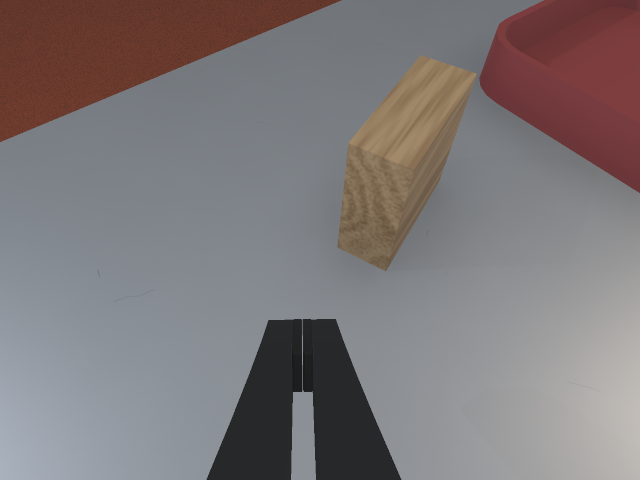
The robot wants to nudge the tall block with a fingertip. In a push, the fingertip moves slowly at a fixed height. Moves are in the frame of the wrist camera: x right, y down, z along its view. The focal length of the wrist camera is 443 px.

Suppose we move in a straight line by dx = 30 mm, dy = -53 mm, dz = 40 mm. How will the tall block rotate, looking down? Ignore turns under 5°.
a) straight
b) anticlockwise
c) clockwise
a
